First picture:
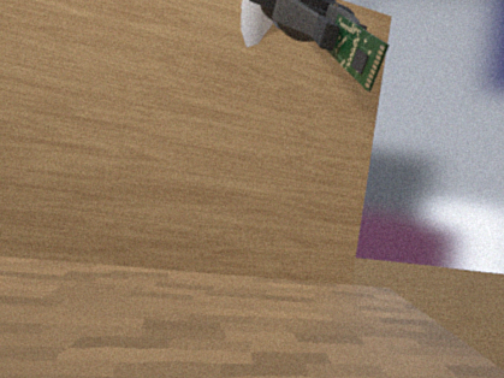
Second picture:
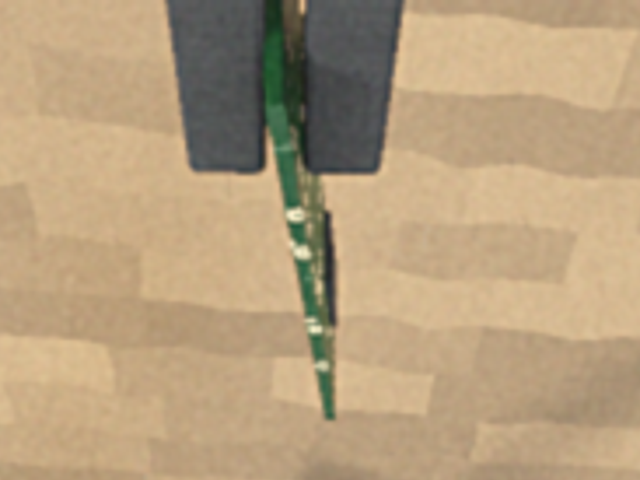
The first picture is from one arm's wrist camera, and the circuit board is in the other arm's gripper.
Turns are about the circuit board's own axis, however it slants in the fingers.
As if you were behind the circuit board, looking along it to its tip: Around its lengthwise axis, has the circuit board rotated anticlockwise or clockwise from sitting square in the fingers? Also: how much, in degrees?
anticlockwise, 1 degree
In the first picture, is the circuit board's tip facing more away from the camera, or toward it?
toward
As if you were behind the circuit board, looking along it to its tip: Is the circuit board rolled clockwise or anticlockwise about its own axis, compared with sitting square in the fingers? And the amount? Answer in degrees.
anticlockwise, 1 degree
